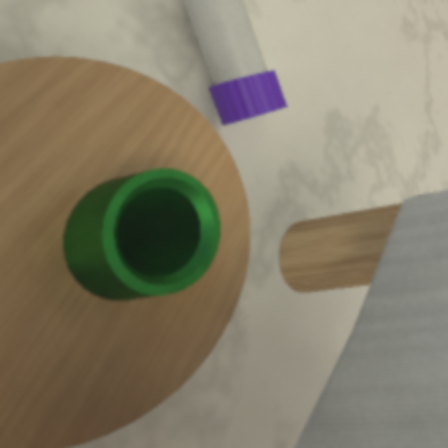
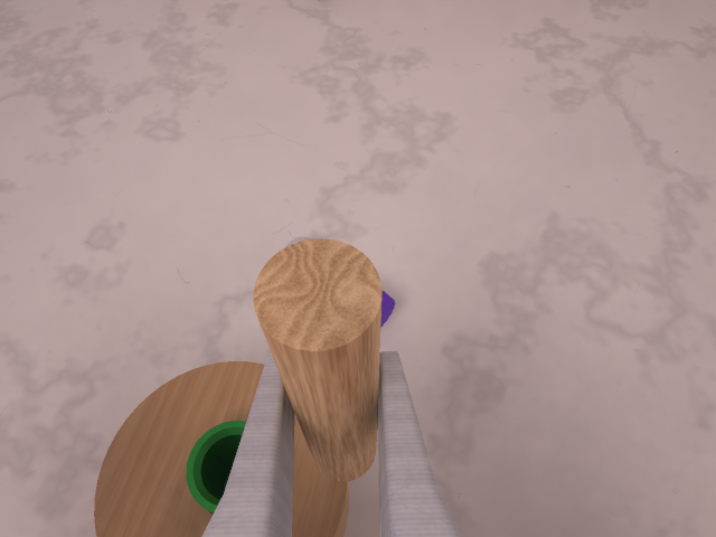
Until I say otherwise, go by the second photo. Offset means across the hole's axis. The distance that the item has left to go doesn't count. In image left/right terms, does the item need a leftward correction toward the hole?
Yes
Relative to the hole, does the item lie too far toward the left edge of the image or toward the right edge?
It lies too far toward the right edge.
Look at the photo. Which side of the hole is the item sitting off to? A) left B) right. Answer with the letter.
B
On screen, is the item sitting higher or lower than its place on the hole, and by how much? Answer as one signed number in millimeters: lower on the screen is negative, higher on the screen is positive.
+2.4 mm
